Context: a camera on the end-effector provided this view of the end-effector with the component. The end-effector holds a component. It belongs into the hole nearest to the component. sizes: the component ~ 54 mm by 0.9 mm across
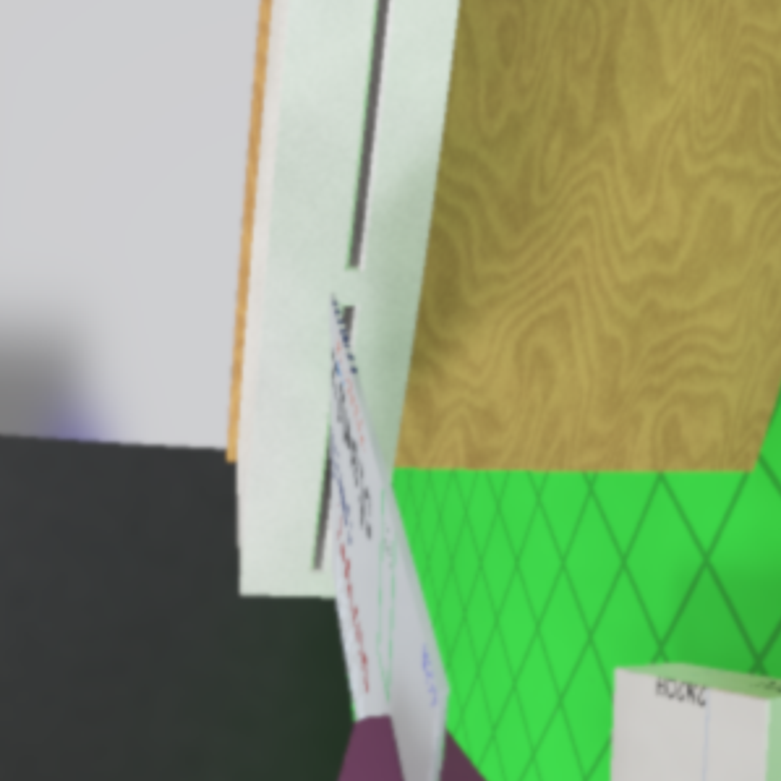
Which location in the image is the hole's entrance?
x=332, y=449
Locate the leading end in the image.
x=333, y=442
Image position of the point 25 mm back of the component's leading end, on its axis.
x=350, y=527
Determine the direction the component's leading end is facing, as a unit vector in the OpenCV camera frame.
[-0.08, -0.39, 0.92]
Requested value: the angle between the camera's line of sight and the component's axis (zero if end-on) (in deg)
31°
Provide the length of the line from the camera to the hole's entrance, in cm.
16.7 cm
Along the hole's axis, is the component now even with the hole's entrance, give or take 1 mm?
no
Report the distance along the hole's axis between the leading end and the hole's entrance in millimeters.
8 mm
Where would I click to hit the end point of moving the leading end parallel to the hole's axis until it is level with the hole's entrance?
x=328, y=420
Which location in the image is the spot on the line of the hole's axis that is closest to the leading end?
x=337, y=472
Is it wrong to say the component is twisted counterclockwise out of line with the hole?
No
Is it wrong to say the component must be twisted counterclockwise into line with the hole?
Yes
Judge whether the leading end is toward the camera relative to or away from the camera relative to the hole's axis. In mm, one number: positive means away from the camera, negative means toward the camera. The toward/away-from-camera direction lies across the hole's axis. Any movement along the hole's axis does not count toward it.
-6
